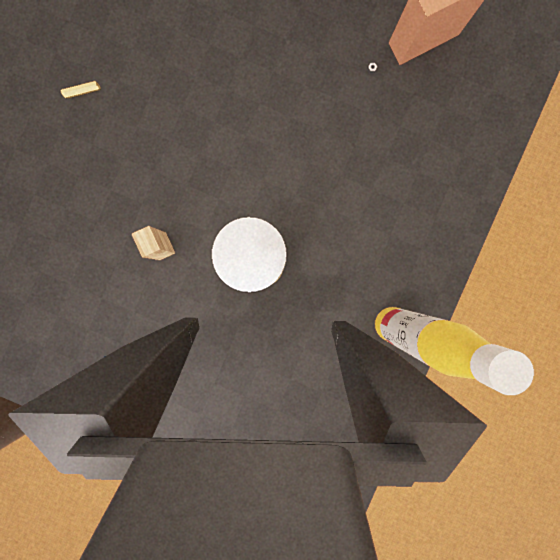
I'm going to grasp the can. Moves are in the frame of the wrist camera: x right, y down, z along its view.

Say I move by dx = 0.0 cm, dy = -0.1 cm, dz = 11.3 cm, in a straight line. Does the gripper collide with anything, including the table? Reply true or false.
false

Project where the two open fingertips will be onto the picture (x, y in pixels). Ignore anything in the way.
[234, 303] and [309, 305]

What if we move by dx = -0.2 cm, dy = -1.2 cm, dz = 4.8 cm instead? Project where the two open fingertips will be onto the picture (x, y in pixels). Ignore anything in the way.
[217, 299] and [317, 301]

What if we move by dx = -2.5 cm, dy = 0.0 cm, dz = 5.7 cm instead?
[196, 310] and [292, 313]

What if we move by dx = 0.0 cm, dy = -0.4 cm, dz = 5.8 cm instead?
[222, 306] and [316, 308]

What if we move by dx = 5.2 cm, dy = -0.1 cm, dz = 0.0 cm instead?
[272, 322] and [405, 325]

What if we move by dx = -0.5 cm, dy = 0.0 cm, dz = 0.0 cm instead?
[191, 323] and [324, 326]

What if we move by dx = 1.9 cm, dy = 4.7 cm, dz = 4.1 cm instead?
[237, 365] and [341, 368]

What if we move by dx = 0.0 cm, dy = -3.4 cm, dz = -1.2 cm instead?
[191, 273] and [336, 277]

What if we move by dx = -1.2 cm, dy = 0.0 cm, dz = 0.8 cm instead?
[187, 321] and [312, 324]
